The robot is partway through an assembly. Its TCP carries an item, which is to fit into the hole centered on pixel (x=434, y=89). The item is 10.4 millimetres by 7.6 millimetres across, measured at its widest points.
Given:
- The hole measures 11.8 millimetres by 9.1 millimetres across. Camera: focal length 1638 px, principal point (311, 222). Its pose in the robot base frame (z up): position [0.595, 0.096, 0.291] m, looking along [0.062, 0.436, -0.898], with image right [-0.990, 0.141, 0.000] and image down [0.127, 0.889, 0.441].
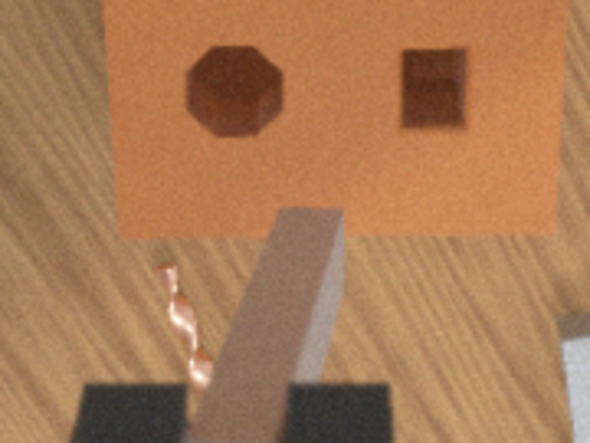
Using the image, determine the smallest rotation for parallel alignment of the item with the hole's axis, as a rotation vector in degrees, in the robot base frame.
[-8, -5, 0]
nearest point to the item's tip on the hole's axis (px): (456, 213)
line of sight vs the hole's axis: 22°
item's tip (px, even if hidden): (312, 247)

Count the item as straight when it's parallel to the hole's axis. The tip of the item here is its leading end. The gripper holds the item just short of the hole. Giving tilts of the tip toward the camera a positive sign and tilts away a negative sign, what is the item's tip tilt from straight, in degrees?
-8°

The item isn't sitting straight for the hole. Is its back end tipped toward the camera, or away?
Toward
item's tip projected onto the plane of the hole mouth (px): (312, 119)

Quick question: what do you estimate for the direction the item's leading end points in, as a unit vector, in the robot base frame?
[-0.09, 0.14, -0.99]

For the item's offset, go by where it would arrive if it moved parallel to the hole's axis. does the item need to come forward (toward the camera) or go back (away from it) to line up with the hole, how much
forward, 2.7 mm

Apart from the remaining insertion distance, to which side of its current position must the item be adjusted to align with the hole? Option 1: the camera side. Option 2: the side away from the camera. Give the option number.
1

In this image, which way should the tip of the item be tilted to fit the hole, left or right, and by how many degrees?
Left, 6 degrees

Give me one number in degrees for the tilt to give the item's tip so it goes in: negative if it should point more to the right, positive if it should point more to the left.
+6°

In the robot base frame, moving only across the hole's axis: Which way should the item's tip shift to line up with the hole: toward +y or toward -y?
-y
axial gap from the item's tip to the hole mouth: 39.9 mm

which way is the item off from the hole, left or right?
left

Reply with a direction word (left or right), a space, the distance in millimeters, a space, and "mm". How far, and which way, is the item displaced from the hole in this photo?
left 17.5 mm
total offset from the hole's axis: 17.7 mm
